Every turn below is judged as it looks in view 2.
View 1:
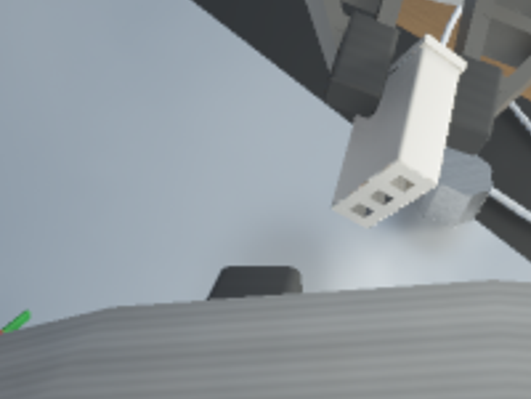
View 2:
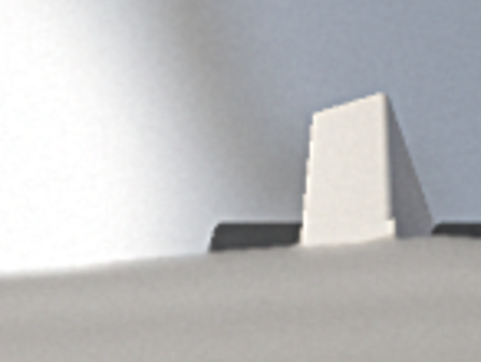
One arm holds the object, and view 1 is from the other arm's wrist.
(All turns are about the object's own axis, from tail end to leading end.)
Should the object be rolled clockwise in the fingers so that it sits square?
yes
